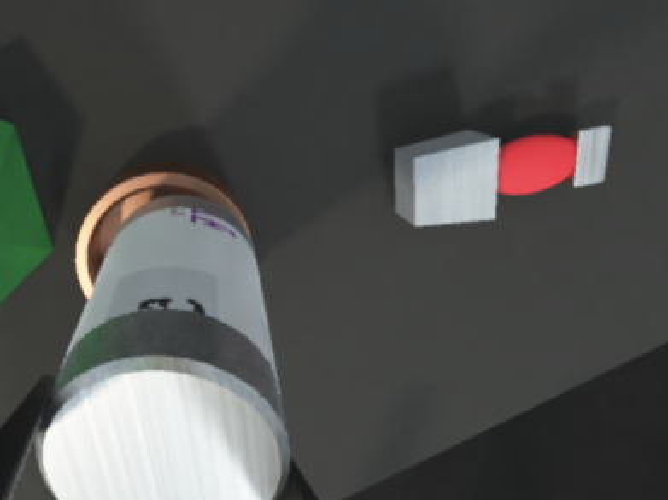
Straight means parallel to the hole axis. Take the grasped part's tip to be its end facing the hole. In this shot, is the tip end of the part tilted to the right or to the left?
It's tilted to the right.
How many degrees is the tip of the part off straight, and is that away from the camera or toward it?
5°, toward the camera
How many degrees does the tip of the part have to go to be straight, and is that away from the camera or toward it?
5°, away from the camera
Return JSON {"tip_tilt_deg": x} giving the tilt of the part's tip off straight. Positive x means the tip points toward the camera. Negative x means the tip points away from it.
{"tip_tilt_deg": 5}
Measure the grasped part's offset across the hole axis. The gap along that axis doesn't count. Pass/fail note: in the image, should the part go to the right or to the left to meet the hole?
To the left
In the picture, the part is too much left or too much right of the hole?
Too much right
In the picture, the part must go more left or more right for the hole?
More left
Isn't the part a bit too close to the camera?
Yes
